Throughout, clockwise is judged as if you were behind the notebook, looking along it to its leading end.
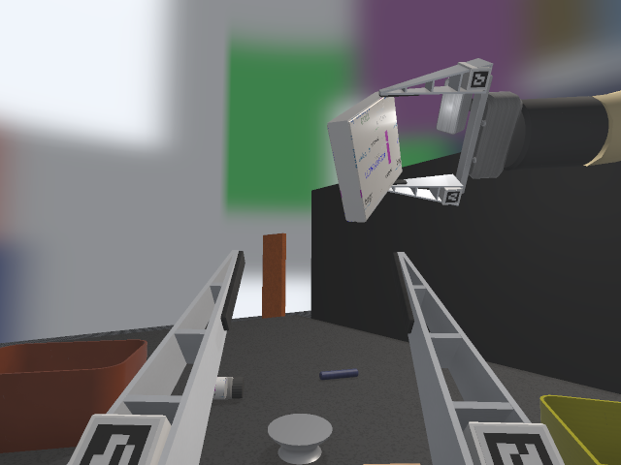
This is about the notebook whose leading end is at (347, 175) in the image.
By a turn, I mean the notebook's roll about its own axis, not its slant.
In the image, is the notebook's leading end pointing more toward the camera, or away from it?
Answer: Toward

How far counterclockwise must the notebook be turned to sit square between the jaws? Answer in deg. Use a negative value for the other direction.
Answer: 13
